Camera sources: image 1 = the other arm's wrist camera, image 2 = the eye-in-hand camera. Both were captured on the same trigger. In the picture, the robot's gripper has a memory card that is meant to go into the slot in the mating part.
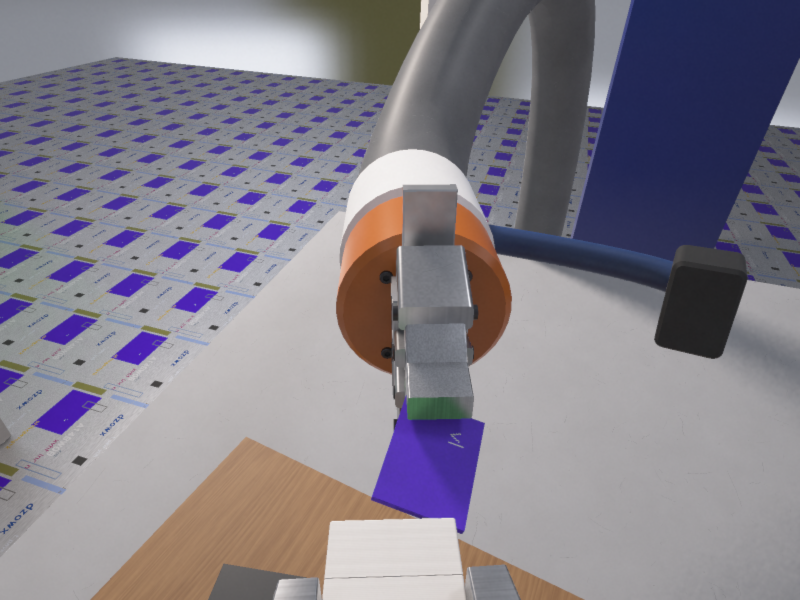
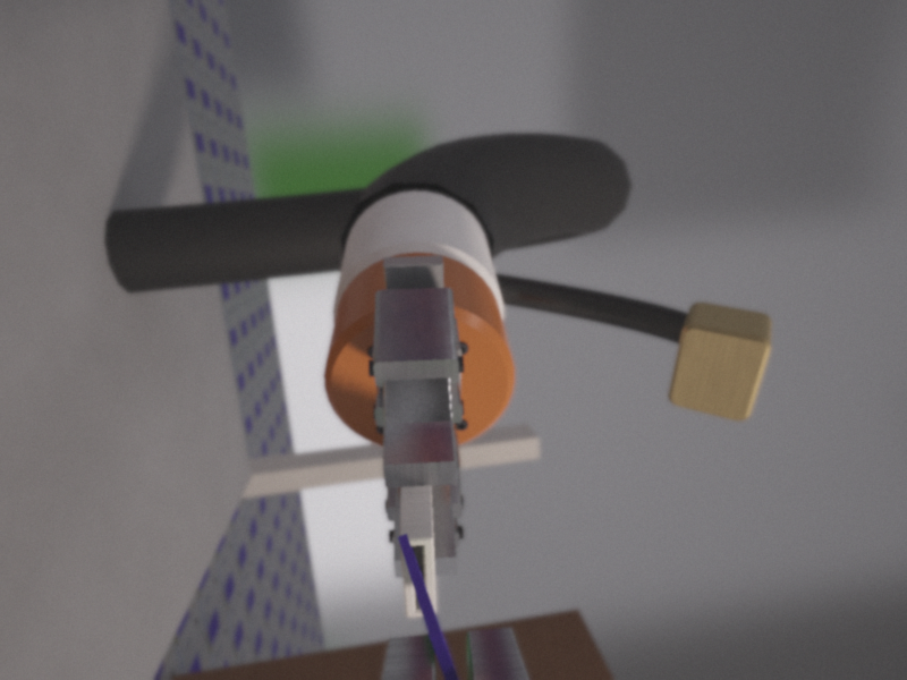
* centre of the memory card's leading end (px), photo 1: (416, 515)
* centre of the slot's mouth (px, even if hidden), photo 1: (392, 528)
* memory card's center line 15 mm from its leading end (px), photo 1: (431, 461)
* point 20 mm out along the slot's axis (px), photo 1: (391, 462)
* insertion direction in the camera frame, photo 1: [0.03, 0.51, -0.86]
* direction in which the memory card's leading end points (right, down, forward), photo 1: [-0.28, 0.66, -0.70]
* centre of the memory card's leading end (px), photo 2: (417, 577)
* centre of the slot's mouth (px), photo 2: (418, 580)
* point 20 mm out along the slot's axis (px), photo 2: (419, 665)
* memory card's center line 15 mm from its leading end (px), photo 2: (432, 622)
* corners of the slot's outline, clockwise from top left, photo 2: (410, 547), (422, 546), (426, 611), (415, 611)
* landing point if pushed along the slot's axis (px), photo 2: (417, 564)
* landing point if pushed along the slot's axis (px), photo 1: (417, 528)

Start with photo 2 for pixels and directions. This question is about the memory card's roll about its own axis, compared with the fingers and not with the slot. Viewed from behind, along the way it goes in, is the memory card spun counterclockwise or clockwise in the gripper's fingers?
counterclockwise

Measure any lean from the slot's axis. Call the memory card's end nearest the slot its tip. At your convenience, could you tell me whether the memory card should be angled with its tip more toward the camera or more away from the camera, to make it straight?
Toward

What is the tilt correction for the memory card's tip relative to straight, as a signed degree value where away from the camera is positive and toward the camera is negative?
-19°

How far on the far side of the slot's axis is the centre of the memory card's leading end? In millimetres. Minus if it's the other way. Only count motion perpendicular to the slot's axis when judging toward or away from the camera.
-6

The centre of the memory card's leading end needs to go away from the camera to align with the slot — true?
yes

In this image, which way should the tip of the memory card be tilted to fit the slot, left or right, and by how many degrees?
Right, 12 degrees

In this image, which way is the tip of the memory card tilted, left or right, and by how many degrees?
Left, 12 degrees

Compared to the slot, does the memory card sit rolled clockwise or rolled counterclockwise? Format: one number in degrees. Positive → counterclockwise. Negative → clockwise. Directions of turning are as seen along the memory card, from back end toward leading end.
13

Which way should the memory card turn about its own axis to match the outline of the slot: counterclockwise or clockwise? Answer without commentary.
clockwise
